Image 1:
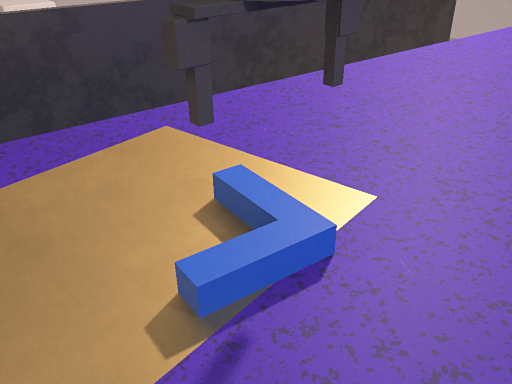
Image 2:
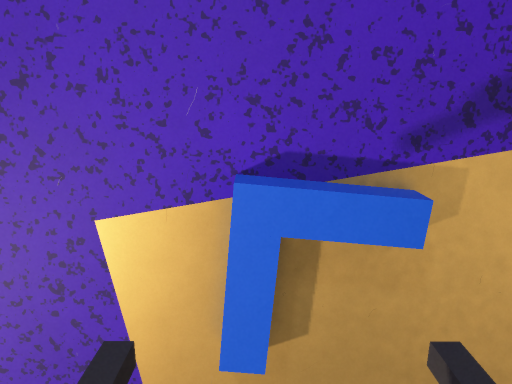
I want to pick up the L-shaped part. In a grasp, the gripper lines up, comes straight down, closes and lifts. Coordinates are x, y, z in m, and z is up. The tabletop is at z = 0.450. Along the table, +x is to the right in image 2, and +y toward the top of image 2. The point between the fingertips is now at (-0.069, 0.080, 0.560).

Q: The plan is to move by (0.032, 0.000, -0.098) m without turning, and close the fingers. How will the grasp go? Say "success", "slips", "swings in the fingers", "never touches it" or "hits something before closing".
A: hits something before closing
